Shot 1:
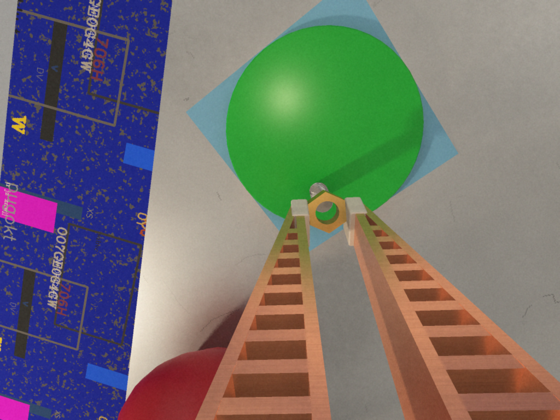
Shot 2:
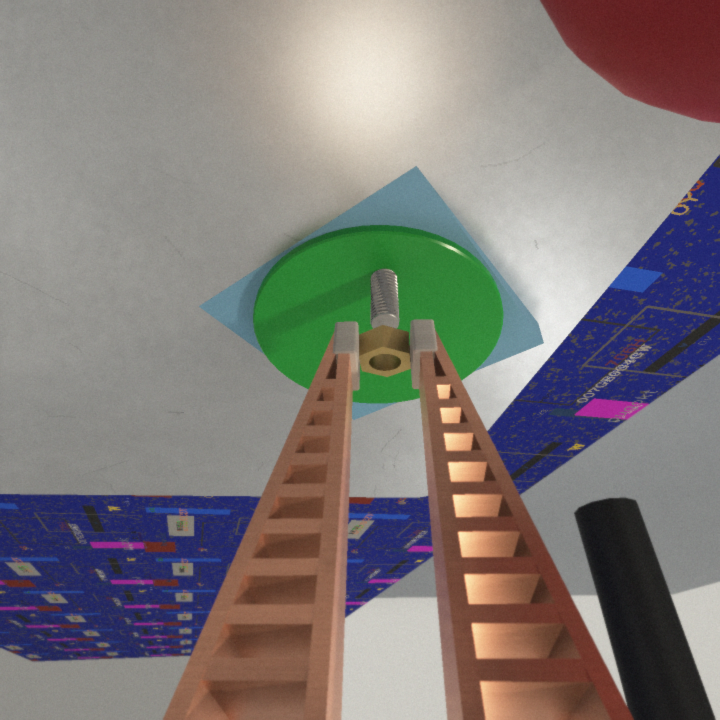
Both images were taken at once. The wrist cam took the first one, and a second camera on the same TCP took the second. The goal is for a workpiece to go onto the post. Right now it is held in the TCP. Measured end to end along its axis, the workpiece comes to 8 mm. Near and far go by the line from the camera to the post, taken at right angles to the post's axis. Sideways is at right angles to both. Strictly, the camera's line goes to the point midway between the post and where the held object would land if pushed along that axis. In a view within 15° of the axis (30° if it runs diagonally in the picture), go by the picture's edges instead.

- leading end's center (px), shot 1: (325, 209)
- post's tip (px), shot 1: (322, 203)
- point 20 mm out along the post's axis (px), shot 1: (327, 216)
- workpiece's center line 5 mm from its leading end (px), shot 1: (326, 211)
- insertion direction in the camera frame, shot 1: [0.03, -0.29, 0.96]
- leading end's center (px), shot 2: (384, 340)
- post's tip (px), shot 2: (385, 323)
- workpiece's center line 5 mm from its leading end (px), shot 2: (385, 353)
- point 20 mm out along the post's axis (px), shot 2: (386, 370)
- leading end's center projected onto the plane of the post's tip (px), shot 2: (384, 322)
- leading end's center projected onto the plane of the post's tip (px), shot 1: (323, 204)

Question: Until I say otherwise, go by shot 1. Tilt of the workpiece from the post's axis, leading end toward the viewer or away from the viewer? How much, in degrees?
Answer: away, 6.9 degrees

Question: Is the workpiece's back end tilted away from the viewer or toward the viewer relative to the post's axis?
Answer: toward

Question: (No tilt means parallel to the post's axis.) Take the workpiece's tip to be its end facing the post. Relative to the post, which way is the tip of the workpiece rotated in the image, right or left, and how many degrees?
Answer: Left, 3.0 degrees

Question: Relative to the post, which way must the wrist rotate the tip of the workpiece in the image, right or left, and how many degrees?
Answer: Right, 3.0 degrees
